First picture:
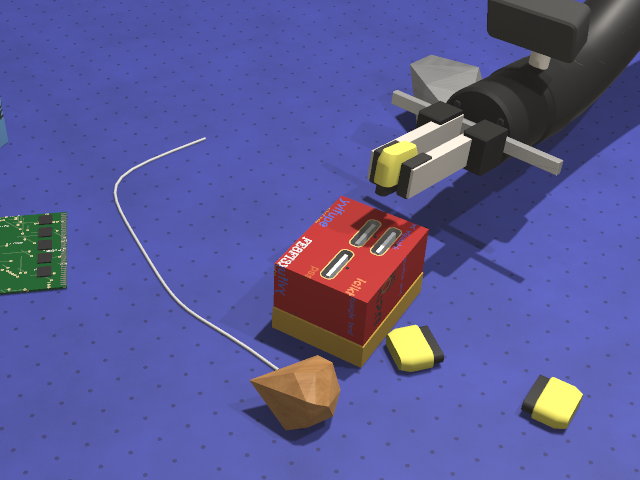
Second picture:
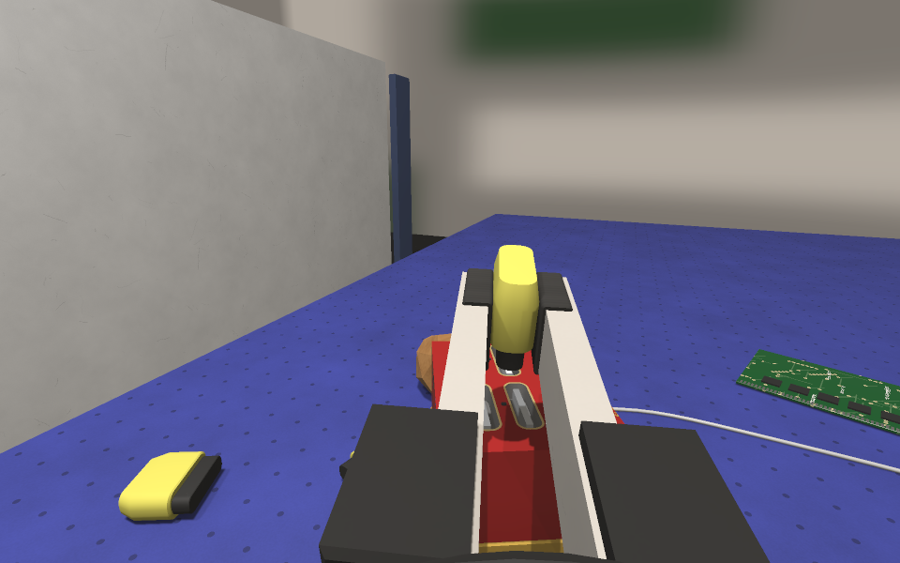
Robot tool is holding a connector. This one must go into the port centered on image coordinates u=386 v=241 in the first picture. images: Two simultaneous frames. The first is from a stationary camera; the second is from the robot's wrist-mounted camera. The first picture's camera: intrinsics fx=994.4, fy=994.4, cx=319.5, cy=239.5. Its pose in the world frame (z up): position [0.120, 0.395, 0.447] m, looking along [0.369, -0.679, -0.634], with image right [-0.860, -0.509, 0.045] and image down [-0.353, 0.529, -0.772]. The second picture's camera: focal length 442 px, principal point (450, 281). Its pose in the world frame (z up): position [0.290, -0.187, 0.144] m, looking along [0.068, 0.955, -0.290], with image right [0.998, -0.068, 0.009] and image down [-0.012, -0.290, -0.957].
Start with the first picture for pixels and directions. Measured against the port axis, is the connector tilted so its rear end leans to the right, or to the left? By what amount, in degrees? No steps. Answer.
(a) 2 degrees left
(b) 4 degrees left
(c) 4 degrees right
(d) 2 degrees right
c
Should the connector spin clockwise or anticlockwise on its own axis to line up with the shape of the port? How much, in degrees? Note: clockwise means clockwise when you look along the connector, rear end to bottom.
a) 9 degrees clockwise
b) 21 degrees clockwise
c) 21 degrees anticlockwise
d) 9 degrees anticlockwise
d
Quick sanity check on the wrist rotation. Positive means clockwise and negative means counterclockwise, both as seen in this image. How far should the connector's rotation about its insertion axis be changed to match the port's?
-9°
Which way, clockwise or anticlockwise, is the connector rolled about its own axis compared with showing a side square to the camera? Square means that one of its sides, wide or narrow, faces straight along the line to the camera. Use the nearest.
clockwise
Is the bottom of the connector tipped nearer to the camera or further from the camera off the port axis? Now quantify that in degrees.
nearer, 11 degrees
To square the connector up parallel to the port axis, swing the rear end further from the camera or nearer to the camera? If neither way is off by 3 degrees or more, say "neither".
nearer
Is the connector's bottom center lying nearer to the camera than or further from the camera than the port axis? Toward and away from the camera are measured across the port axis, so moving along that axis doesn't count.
further
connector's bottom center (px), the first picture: (391, 188)
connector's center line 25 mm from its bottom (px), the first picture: (399, 152)
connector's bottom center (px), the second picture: (508, 341)
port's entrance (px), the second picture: (482, 404)
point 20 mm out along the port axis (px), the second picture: (484, 354)
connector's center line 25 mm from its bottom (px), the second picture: (516, 271)
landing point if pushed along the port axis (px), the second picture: (504, 424)
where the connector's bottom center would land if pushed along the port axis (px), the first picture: (387, 227)
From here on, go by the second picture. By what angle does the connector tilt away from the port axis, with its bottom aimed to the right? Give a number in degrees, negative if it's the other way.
-2
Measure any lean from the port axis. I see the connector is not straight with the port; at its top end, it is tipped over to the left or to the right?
It is tipped to the right.
